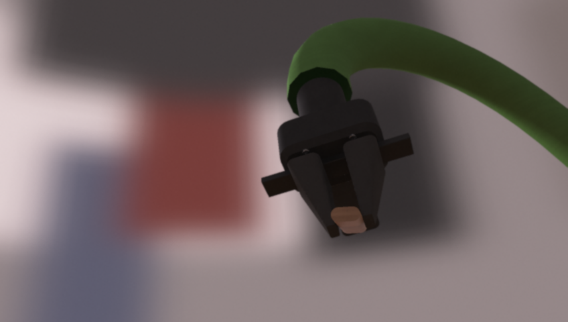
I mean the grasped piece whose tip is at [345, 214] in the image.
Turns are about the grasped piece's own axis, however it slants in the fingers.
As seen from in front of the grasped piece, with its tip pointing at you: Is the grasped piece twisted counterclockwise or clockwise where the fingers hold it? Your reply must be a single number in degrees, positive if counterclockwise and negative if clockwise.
-13
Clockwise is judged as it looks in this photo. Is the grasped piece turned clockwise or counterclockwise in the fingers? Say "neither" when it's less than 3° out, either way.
Clockwise
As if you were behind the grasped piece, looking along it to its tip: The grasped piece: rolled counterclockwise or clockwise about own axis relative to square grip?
Counterclockwise
